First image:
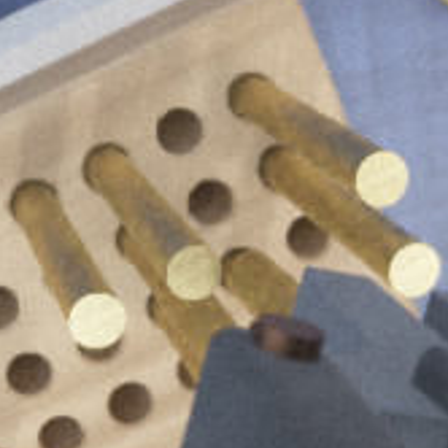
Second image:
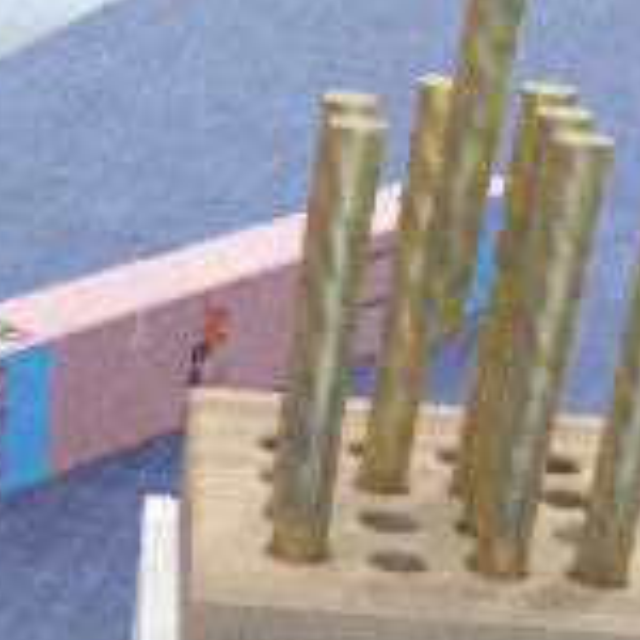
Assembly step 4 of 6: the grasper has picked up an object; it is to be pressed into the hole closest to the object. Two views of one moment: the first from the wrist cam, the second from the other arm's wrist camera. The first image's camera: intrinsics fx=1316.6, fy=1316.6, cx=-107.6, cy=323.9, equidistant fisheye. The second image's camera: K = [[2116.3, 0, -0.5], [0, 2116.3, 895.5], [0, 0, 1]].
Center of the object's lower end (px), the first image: (251, 272)
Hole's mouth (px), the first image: (211, 203)
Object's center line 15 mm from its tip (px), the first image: (286, 306)
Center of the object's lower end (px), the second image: (435, 328)
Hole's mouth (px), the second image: (389, 519)
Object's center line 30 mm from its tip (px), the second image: (487, 44)
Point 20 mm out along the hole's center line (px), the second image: (417, 349)
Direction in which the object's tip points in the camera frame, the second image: [-0.05, 0.80, 0.60]
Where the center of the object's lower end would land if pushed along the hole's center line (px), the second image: (404, 513)
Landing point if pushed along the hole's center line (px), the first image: (205, 224)
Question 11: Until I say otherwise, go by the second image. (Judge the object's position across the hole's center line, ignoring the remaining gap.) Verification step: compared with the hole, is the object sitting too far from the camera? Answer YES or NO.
YES
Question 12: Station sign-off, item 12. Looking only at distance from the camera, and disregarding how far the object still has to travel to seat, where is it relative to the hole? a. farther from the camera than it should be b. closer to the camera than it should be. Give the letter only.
a
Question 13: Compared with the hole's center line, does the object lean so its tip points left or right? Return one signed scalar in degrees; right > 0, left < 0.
-1
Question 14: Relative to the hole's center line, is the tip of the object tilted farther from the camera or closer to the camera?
Farther
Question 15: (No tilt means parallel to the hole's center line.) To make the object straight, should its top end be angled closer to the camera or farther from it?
It should be angled farther from the camera.
